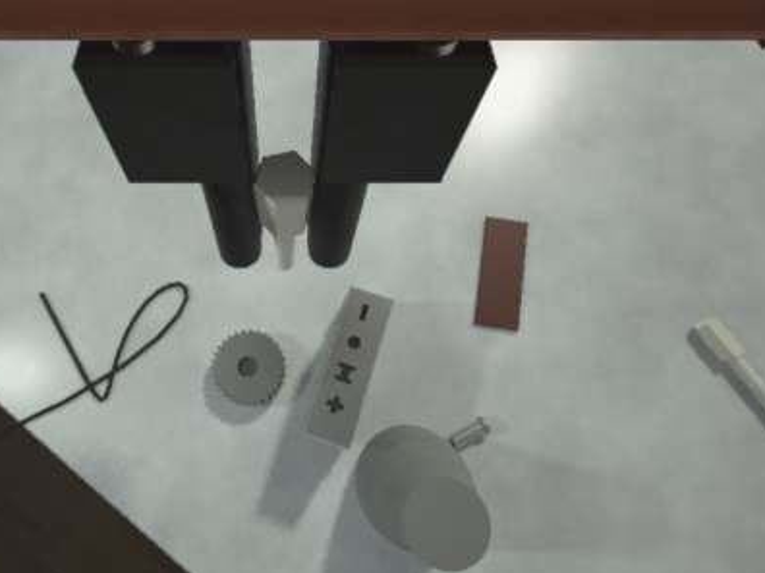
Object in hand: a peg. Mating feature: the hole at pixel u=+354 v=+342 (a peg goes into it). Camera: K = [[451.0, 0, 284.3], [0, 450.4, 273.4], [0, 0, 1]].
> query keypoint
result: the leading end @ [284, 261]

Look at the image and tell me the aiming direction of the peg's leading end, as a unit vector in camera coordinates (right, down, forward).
[0.00, 0.21, 0.98]
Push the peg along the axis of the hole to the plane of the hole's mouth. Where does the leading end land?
[299, 304]
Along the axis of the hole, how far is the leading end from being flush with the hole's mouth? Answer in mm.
Unclear from nearly end-on: about 74 to 97 mm. A side view would settle it.
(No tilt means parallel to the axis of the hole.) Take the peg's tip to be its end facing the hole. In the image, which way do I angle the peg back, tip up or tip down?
Tip down
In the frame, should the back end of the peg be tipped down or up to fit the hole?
up
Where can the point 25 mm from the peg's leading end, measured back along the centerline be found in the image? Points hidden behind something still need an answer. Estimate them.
[284, 240]
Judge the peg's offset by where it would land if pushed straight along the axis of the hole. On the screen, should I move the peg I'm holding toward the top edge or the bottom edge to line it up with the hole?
bottom
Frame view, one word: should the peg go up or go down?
down
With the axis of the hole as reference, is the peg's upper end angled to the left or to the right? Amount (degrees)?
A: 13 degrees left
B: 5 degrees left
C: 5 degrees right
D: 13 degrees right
C
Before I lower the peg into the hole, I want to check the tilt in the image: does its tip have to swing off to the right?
Yes
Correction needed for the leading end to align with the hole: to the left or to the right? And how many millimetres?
26.8 mm right
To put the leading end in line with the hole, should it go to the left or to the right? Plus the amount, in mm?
26.8 mm right
